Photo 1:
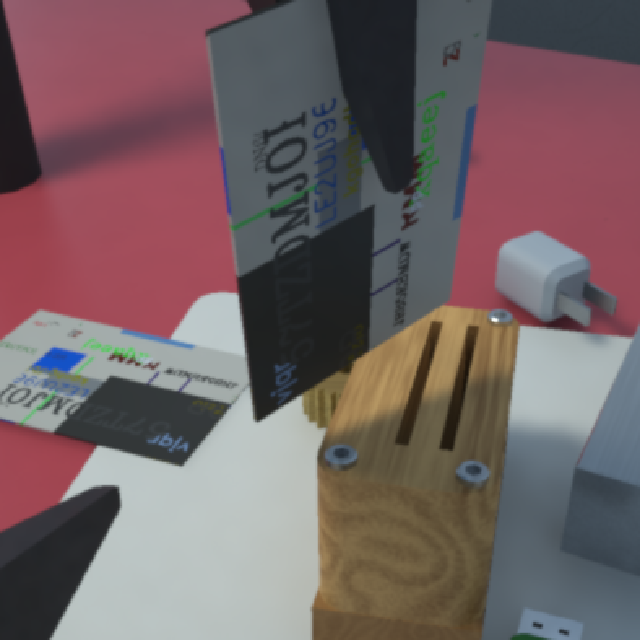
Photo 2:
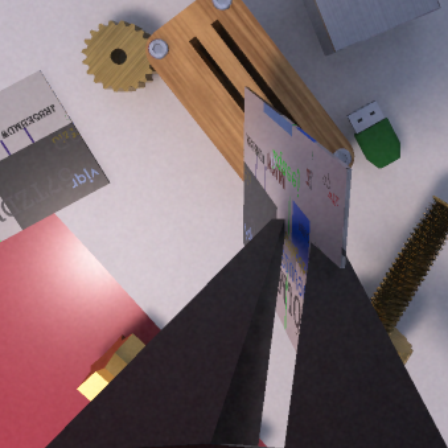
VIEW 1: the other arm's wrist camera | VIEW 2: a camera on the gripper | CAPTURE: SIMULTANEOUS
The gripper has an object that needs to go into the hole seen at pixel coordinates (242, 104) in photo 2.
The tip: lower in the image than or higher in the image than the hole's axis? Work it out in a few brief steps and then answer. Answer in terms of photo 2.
Tip at (245,168), hole at (242,104)
Gap along the axis ≈ 13.9 mm
Pushed straight in, it lands at (247,164)
Its miss has a component of 60.1 px down in the image
Scale that way ≈ 2.85 px/mm
Offset = 60.1 / 2.85 = 21.1 mm
Final answer: Lower
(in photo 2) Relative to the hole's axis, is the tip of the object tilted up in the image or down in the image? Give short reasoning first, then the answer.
Tip at (245,168)
50 mm back along its center line: (287,229)
If it were straight, that would be at (231,188)
The difference has a component of 43.4 px down in the image
At about 4.08 px/mm, that's 43.4 / 4.08 = 10.6 mm
Its back end leans asin(10.6 / 50) = 12° that way, so its tip points up in the image
Final answer: Up
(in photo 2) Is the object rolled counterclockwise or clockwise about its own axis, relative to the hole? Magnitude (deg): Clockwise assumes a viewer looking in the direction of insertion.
Clockwise, 38°
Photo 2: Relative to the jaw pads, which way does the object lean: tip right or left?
Left
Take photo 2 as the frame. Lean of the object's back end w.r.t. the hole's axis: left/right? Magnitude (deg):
Right, 15°
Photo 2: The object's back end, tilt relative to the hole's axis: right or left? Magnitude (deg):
Right, 15°
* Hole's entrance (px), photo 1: (421,376)
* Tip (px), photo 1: (358,357)
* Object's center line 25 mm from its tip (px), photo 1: (360,275)
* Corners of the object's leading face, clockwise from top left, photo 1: (259,417), (442,301), (445,303), (262,420)
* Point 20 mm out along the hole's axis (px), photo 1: (425,301)
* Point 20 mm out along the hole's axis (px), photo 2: (238,102)
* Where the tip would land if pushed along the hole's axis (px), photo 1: (357,411)
